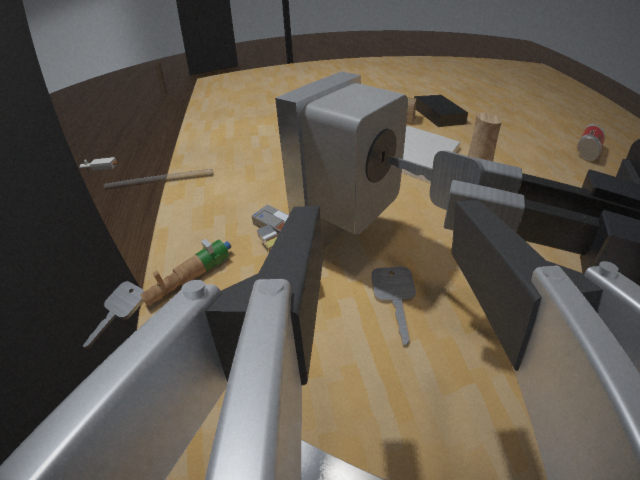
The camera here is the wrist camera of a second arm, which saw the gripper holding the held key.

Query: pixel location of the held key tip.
(388, 160)
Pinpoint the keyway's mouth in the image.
(383, 156)
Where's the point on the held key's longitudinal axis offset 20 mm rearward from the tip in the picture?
(414, 169)
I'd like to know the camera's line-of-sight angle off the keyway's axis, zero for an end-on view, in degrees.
65°
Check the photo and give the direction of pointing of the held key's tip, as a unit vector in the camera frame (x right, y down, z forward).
[-0.53, -0.38, 0.76]
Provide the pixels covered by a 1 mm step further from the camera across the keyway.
0.8
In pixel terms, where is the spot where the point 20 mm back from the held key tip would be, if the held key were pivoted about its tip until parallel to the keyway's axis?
(420, 172)
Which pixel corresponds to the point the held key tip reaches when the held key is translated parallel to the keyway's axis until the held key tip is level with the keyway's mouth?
(382, 158)
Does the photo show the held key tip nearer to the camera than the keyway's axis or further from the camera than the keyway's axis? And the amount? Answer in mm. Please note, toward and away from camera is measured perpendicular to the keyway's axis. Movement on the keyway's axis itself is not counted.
0 mm
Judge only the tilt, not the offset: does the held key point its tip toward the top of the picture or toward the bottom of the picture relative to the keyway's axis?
Down
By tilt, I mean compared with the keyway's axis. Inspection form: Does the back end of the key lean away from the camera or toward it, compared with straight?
The back end leans 21° toward the camera.
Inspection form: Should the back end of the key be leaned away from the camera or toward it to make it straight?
The back end should be leaned 21° away from the camera.
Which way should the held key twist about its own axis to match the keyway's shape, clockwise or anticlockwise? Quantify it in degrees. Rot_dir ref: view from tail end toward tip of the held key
Can't tell exactly from this view: somewhere between 6° anticlockwise and 49° anticlockwise. I'd look again from closer, or from another side.
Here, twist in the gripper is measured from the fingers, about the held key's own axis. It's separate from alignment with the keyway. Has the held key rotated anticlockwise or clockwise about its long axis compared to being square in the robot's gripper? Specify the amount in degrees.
Can't tell exactly from this view: probably between 51° clockwise and 8° clockwise. I'd look again from closer, or from another side.
